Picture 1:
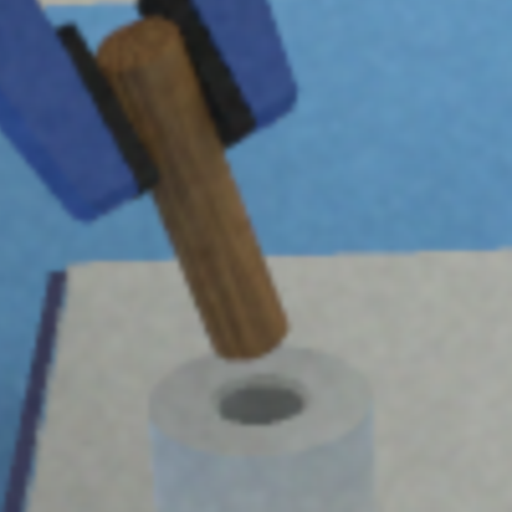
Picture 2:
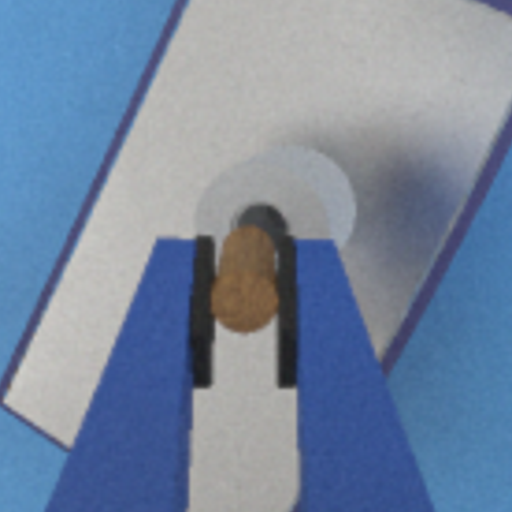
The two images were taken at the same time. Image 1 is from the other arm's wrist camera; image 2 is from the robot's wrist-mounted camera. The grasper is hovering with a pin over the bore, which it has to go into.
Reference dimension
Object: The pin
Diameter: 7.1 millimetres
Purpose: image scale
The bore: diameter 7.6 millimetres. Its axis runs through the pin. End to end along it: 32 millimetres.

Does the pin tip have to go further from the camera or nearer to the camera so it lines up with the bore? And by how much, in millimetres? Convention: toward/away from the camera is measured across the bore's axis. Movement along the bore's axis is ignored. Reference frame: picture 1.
Nearer, 1.5 mm
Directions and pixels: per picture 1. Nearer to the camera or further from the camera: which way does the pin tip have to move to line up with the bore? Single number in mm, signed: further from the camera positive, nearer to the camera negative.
-1.5
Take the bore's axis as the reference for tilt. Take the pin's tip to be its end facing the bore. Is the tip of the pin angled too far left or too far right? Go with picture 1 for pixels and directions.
Too far right
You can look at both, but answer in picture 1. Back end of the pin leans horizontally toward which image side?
Left
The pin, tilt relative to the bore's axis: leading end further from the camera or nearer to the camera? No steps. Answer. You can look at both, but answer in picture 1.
Further
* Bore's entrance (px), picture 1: (260, 399)
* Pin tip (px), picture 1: (250, 334)
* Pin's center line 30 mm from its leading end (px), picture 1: (144, 63)
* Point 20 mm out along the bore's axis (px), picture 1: (249, 195)
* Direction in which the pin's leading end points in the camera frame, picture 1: [0.23, 0.76, 0.61]
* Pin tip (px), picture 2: (247, 250)
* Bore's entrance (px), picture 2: (260, 230)
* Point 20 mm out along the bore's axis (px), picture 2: (212, 265)
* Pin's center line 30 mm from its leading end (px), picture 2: (244, 298)
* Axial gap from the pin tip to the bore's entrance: 5.7 mm
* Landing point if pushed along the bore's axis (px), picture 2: (260, 241)
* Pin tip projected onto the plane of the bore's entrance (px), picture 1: (253, 391)
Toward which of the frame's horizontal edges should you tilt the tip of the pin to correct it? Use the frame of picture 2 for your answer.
Toward the top edge
